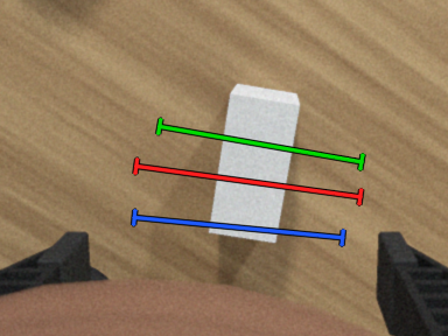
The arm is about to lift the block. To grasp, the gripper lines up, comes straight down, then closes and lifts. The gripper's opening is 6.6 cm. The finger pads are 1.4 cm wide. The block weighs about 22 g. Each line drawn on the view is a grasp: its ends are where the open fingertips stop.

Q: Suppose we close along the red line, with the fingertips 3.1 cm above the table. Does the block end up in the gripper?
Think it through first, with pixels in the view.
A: Open fingertips: (136, 166) and (360, 196)
Way in: clear.
Between the pads: nothing. They close 0.4 cm short of it.
Answer: No.
